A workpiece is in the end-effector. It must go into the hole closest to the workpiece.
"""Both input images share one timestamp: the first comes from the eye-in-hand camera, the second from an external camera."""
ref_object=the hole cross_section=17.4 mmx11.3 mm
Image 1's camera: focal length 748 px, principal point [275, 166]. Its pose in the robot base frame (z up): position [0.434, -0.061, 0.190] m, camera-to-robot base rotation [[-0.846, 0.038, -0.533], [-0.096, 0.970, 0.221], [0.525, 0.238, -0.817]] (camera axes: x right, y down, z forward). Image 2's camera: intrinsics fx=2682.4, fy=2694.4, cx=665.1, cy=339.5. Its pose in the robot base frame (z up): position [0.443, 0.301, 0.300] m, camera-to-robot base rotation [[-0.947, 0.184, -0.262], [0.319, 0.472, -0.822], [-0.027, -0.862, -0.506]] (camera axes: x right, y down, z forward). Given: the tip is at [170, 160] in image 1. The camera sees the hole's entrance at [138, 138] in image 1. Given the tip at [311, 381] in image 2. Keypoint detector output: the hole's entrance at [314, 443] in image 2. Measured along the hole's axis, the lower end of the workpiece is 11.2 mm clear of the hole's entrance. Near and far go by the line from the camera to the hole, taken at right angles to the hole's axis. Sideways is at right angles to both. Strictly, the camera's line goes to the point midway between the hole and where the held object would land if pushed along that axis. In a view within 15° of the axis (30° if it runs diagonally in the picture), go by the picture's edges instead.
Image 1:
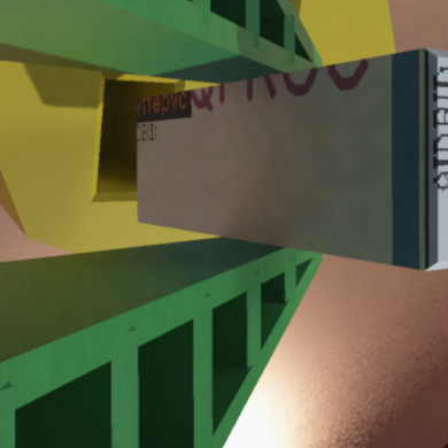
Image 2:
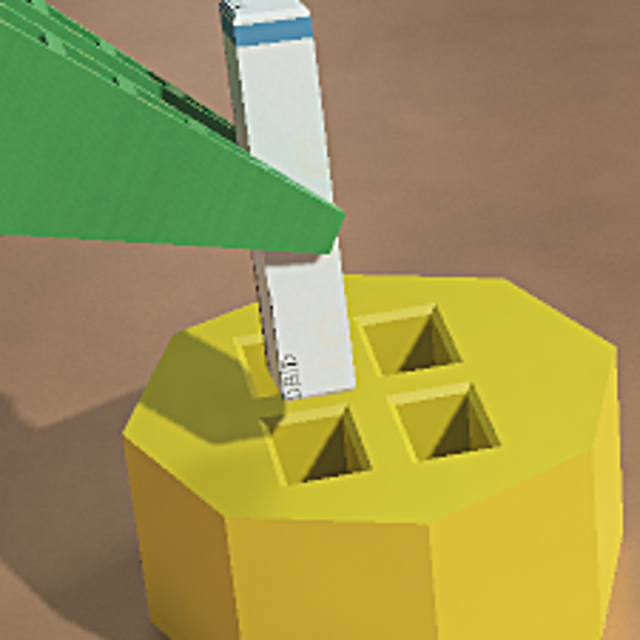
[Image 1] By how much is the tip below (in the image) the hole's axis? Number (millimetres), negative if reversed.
1
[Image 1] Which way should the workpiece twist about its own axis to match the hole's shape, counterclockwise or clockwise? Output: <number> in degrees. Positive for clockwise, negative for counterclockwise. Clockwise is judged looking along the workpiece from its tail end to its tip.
0.0
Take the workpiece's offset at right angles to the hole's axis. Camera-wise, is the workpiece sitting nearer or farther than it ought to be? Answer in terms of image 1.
farther
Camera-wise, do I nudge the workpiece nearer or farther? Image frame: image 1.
nearer
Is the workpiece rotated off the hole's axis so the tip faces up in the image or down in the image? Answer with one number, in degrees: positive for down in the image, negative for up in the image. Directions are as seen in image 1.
12.4
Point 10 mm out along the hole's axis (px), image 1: [165, 153]
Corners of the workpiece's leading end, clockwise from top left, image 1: [139, 104], [199, 107], [200, 213], [140, 216]
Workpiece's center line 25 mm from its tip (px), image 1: [266, 160]
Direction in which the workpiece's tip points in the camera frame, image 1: [-0.55, -0.01, 0.84]
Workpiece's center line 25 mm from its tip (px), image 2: [290, 216]
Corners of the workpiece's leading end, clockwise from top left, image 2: [272, 372], [333, 362], [351, 391], [287, 401]
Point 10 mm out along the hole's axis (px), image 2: [308, 386]
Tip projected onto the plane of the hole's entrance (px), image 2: [318, 446]
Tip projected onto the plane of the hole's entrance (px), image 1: [140, 143]
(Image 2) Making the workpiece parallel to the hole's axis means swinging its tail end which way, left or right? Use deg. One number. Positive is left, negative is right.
-1.0
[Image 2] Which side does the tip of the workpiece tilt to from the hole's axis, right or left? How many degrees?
1.0° right
